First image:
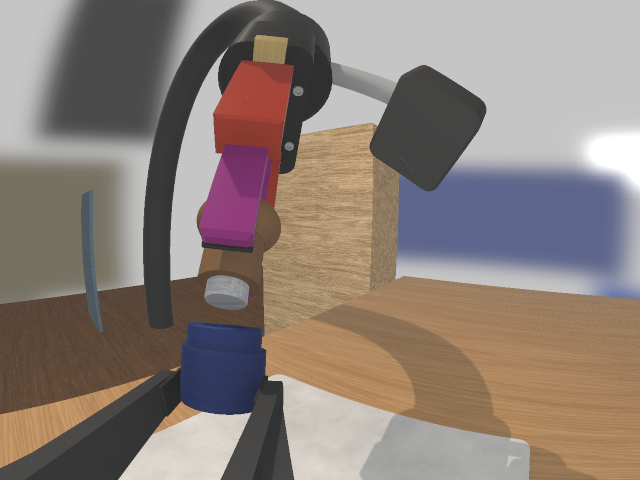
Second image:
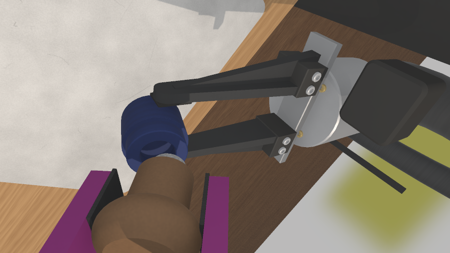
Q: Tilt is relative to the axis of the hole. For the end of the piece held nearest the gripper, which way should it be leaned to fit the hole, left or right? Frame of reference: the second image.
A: right

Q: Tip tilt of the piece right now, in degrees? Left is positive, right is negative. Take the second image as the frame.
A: -20°

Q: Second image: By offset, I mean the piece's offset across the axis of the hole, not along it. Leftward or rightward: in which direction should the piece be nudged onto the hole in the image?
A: Leftward

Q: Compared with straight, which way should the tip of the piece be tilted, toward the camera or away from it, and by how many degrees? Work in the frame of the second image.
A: Toward the camera, 2°

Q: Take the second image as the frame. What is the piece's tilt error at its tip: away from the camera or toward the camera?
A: The tip is off by 2° away from the camera.

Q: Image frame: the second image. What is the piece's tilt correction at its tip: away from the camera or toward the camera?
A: The tip needs 2° toward the camera.
